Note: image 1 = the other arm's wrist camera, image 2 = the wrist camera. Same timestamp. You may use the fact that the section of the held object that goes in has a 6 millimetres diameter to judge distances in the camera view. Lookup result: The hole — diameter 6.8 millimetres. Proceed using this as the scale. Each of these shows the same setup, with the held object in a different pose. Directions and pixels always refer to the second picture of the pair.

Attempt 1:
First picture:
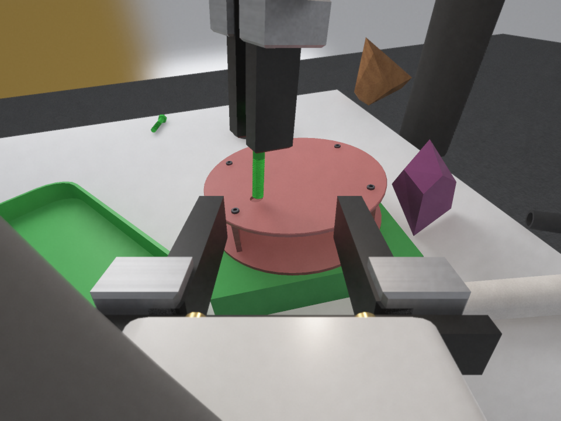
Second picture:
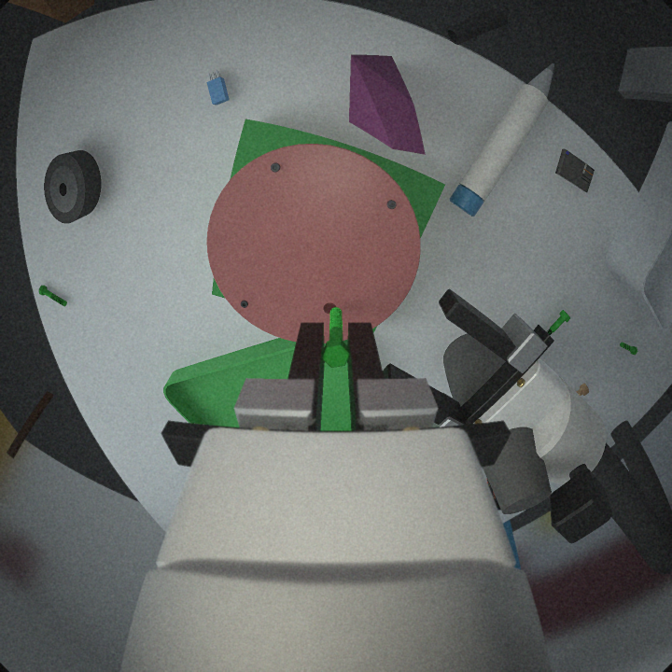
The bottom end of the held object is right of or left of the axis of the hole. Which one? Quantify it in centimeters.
Right, 0.3 cm
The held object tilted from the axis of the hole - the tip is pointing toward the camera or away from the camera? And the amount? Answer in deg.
Away, 8 degrees
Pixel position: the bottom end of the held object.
(336, 312)
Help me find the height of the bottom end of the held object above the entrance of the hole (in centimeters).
0.3 cm

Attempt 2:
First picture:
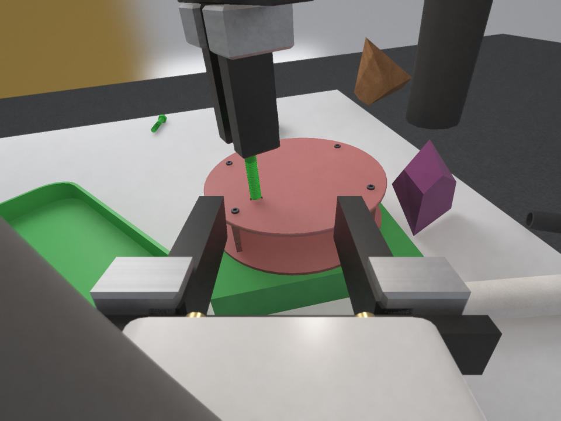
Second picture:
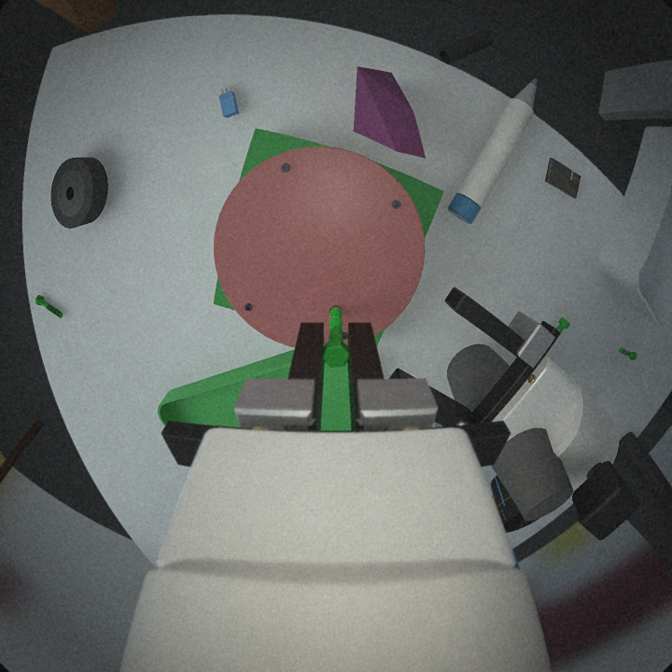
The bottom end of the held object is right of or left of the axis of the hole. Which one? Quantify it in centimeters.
0.0 cm
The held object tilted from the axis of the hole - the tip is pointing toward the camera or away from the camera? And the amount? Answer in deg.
0 degrees
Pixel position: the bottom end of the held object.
(336, 312)
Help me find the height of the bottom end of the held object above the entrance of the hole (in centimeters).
0.1 cm

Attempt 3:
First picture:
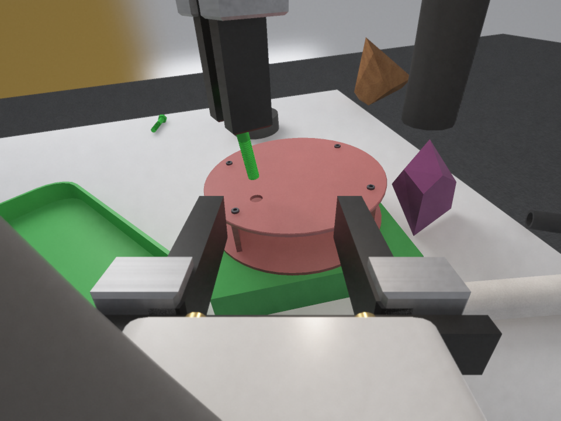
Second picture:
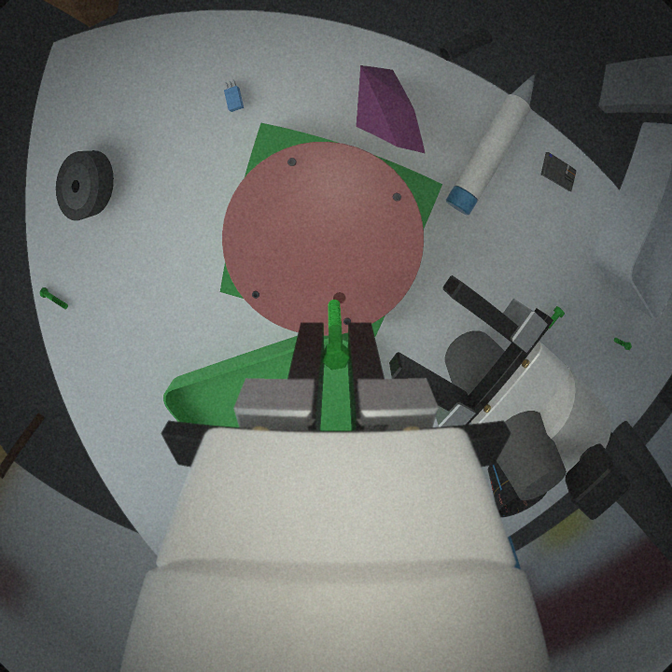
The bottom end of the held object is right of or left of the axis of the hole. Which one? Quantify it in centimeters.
Left, 0.3 cm
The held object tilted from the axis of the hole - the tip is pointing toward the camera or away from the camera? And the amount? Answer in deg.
Toward, 6 degrees
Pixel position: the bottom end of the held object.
(334, 304)
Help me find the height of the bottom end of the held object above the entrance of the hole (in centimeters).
1.1 cm
